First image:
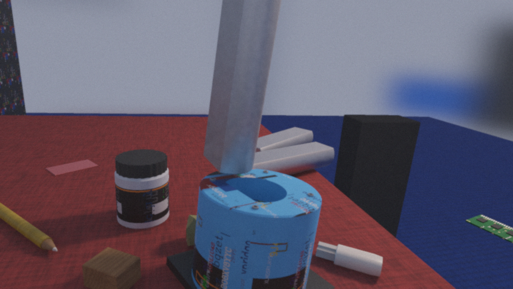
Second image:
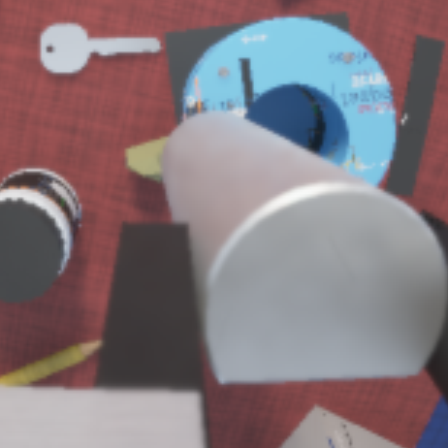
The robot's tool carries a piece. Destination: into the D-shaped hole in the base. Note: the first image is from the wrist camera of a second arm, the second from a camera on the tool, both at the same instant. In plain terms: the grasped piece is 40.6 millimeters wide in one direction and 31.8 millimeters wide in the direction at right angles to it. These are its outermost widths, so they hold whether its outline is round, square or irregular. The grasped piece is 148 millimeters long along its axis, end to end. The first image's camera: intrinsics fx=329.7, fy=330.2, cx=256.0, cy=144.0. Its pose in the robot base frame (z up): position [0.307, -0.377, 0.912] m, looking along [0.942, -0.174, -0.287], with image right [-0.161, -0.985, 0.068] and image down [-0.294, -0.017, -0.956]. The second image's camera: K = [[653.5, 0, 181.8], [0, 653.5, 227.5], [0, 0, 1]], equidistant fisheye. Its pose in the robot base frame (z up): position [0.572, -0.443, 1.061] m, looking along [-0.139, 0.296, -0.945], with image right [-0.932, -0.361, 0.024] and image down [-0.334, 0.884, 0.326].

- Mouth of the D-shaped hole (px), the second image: (294, 140)
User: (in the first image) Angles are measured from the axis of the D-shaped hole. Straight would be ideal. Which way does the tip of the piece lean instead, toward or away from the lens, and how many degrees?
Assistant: Away from the lens, 3°
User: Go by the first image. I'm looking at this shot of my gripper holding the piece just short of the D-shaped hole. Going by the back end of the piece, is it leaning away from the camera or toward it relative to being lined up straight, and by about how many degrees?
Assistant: Toward the camera, 3°
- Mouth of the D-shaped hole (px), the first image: (255, 188)
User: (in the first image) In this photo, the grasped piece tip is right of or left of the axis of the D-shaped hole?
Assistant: Left
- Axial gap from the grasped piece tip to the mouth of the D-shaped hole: 8 mm
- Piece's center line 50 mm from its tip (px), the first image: (235, 96)
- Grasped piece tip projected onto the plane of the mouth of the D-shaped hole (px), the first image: (224, 174)
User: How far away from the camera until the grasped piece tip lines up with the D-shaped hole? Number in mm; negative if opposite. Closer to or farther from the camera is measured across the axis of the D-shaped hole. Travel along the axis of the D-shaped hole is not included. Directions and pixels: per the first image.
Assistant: -22
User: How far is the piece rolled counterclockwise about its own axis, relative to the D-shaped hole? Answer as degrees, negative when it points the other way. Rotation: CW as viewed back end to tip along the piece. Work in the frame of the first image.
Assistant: -10
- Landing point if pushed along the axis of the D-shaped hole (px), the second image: (214, 161)
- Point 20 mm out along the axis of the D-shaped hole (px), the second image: (304, 147)
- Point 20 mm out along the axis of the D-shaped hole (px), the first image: (259, 160)
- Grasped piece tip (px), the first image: (225, 163)
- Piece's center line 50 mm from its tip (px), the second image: (236, 191)
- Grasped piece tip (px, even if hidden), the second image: (215, 165)
